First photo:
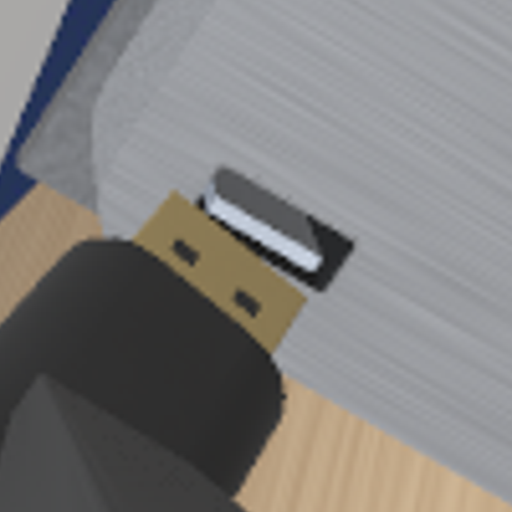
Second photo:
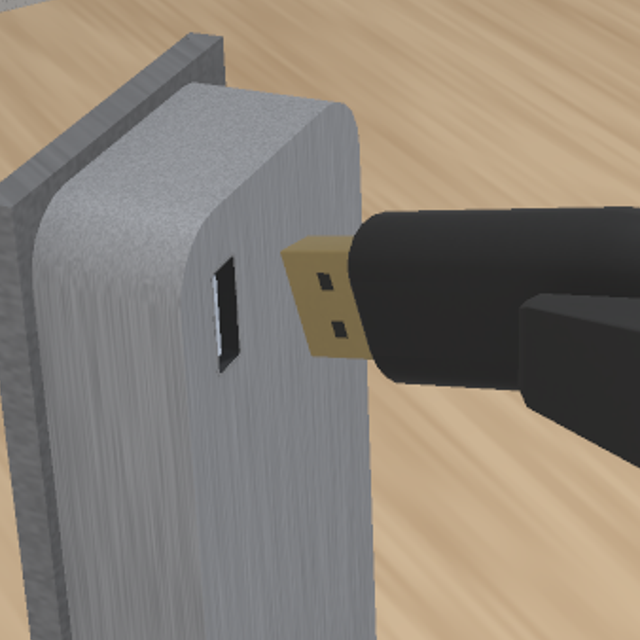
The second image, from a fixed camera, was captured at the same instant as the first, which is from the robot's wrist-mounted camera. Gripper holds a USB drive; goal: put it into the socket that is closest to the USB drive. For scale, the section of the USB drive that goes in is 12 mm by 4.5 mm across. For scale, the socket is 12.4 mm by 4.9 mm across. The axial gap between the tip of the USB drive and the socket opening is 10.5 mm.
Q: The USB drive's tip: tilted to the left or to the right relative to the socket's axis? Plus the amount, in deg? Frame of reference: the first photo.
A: right, 25°
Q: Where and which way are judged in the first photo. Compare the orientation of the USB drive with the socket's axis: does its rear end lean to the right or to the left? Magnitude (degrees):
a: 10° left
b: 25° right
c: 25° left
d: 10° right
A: c
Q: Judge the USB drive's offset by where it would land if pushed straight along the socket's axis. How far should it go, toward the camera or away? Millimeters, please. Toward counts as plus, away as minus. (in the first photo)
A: -3.0 mm
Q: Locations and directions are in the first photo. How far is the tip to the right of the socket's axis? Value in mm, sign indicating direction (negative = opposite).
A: -4.0
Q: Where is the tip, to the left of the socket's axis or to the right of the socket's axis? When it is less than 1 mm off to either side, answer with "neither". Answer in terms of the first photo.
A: left
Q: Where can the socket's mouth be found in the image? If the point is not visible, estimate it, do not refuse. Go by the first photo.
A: (272, 229)
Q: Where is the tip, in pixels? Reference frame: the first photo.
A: (224, 262)
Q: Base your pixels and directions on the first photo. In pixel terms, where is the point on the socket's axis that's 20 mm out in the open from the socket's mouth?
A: (309, 342)
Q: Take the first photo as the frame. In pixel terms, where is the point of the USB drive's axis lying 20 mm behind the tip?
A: (122, 402)
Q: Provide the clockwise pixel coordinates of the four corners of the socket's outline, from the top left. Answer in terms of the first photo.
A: (221, 162), (358, 243), (323, 294), (186, 215)
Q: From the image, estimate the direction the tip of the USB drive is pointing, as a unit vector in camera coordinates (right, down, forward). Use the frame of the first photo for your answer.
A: [0.41, -0.26, 0.88]
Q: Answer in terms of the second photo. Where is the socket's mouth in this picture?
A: (226, 315)
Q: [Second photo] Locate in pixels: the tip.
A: (309, 296)
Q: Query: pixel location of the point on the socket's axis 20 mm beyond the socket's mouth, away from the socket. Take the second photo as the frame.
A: (399, 349)
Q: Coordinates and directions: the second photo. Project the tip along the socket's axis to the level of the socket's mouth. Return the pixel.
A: (219, 279)
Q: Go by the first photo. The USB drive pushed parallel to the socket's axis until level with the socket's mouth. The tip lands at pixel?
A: (210, 208)
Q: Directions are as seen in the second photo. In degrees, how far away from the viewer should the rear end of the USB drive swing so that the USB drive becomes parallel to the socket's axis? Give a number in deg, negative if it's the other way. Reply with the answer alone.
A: 24
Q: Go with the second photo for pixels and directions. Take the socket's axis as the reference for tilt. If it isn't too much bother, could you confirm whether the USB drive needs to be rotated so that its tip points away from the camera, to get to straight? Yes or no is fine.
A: No
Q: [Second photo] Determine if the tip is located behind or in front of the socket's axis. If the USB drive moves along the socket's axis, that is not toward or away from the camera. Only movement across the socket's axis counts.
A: in front
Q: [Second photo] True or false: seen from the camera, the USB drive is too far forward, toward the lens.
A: True
